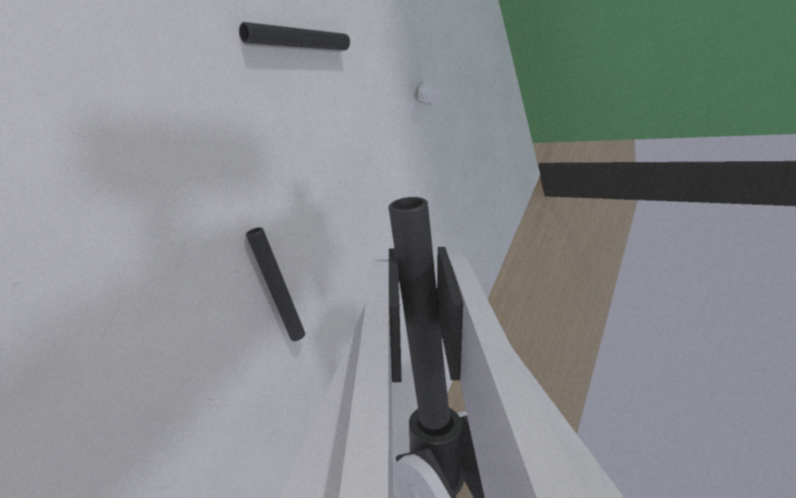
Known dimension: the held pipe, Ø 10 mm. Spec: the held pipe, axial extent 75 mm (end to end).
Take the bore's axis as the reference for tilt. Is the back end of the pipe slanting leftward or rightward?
It slants leftward.
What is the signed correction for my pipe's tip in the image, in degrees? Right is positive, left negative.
-5°
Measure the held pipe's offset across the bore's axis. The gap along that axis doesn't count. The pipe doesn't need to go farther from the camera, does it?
Yes, it does.
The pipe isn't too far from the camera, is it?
No, it isn't.
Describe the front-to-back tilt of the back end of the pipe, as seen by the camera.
Leaning toward the camera
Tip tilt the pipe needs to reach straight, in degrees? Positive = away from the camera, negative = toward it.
-5°
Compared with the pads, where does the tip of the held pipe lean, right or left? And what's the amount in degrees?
right, 6°
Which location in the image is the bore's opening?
(435, 422)
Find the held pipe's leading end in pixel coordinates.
(434, 416)
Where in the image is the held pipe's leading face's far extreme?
(434, 404)
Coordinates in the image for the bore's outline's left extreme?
(417, 421)
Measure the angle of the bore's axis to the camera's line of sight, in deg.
46°
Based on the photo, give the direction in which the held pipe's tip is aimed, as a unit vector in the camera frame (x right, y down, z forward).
[0.13, 0.88, 0.45]
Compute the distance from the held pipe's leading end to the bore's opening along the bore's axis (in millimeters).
10.1 mm
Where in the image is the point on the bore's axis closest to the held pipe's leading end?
(435, 399)
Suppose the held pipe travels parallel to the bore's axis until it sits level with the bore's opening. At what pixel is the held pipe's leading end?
(434, 439)
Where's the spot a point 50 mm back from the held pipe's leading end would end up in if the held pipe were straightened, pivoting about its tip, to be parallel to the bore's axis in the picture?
(435, 278)
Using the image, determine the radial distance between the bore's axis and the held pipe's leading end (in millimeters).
8.0 mm
